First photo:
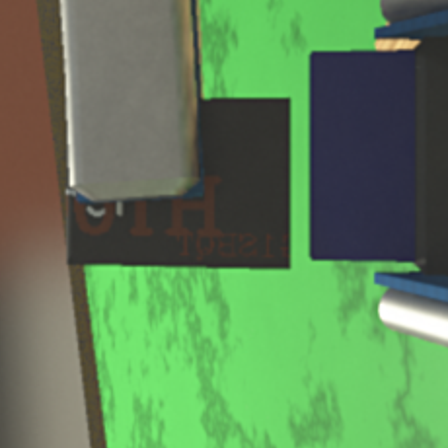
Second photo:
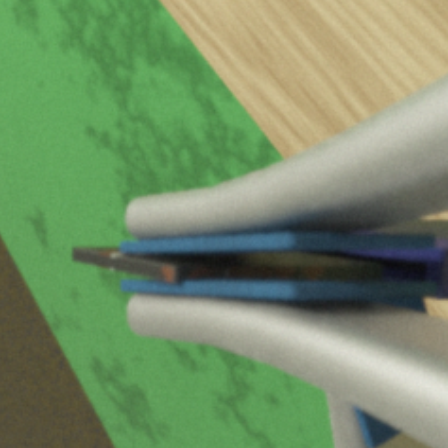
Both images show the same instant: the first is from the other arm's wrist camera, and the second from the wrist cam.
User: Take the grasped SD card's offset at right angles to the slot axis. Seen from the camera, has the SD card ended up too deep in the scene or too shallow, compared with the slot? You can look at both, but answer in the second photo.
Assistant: Too deep
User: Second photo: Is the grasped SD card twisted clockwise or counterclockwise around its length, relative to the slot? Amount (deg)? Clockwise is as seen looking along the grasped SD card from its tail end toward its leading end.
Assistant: 0°
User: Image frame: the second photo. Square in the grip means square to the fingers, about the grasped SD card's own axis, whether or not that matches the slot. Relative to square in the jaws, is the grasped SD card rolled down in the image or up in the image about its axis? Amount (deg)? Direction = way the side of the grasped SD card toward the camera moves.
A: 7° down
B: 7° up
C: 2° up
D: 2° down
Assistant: A
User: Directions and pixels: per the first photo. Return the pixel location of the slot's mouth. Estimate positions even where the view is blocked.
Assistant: [308, 155]
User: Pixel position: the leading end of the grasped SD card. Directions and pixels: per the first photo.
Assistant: [291, 183]
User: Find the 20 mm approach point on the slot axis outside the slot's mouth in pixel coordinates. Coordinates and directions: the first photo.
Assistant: [165, 155]
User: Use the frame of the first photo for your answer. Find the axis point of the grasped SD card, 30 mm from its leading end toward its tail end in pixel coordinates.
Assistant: [80, 182]
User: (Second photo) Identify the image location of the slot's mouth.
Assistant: [350, 261]
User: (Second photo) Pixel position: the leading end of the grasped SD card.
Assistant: [314, 262]
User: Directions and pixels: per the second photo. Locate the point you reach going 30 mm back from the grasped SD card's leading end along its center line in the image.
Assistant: [130, 263]
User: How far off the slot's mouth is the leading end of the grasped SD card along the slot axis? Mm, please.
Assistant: 2.4 mm
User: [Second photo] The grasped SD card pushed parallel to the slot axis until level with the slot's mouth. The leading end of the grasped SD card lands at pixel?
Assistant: [328, 261]
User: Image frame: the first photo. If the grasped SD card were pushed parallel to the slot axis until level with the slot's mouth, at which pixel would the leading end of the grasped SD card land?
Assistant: [308, 183]
